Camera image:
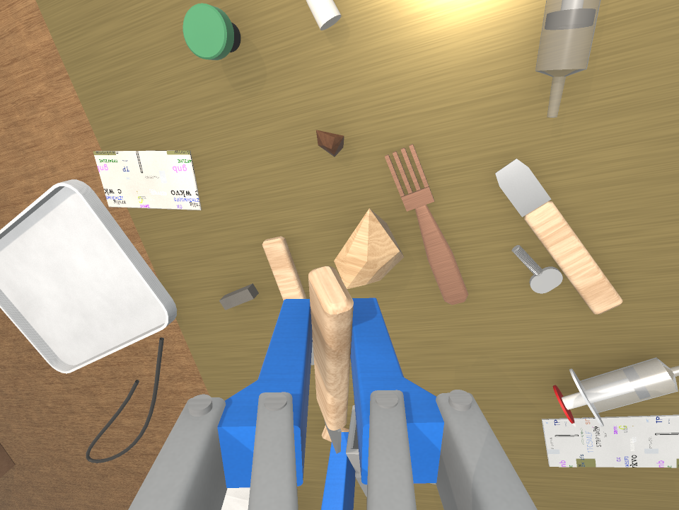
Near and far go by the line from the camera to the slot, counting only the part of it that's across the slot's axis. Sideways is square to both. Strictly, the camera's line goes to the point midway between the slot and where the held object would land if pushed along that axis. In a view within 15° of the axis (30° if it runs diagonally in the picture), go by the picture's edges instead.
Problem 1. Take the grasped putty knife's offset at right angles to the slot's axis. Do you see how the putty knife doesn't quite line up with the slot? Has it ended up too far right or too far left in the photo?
It's ended up too far left.
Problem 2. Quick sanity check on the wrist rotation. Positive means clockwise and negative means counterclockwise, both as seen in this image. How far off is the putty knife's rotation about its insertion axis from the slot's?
-30.8°
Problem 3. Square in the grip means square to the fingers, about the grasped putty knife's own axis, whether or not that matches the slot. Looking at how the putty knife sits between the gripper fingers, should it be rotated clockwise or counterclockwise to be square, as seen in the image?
Clockwise
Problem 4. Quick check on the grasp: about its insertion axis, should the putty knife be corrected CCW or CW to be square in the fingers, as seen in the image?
CW
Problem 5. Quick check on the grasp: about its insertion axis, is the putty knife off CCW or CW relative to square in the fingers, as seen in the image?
CCW
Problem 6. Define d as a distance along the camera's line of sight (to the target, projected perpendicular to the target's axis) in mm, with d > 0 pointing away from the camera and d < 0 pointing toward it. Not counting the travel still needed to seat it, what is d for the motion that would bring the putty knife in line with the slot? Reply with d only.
3
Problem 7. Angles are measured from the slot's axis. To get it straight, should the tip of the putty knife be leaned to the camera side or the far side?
Lean it 15.9° to the camera side.
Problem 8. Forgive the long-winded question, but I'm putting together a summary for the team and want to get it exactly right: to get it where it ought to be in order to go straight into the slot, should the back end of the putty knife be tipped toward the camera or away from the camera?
Away
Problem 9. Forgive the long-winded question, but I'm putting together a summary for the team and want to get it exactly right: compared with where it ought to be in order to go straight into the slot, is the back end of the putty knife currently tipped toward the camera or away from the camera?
Toward
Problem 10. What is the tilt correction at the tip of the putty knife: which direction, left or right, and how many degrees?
Right, 11.2°
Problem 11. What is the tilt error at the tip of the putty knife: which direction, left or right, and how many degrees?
Left, 11.2°
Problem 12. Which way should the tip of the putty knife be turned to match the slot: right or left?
Right
